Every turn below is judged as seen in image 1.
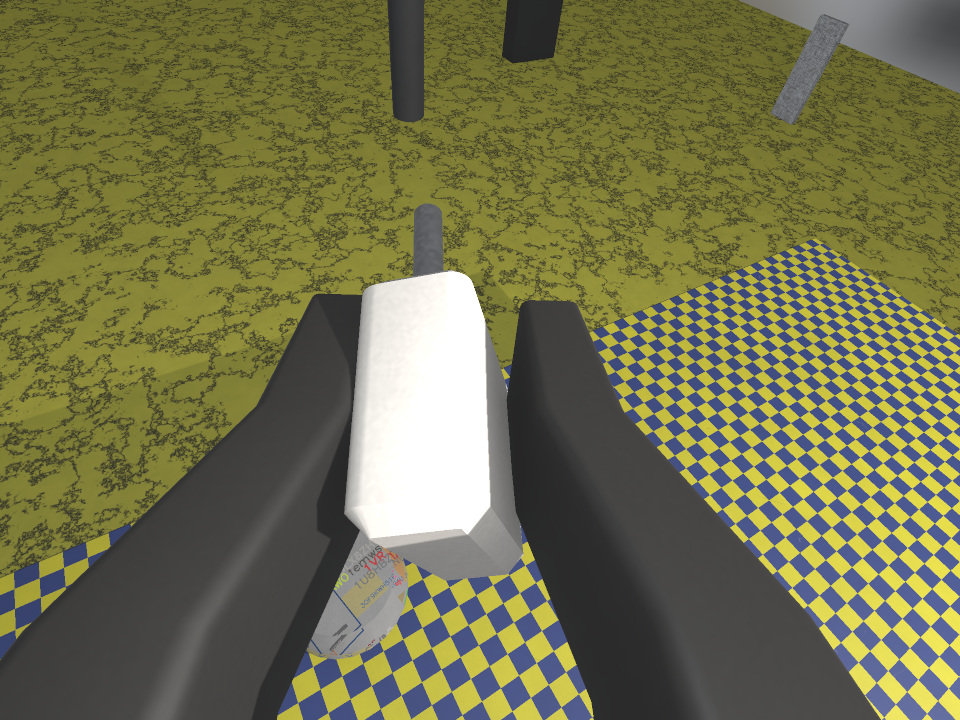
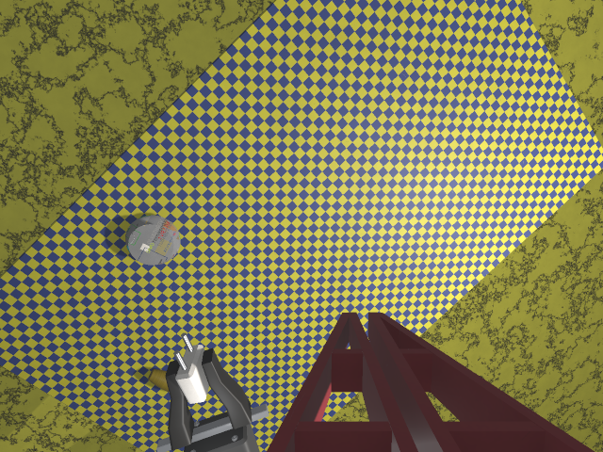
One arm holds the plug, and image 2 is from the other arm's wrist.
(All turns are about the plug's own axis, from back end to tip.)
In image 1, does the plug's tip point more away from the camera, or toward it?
Away
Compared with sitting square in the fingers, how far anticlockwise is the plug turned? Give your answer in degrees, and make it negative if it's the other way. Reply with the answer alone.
15.3
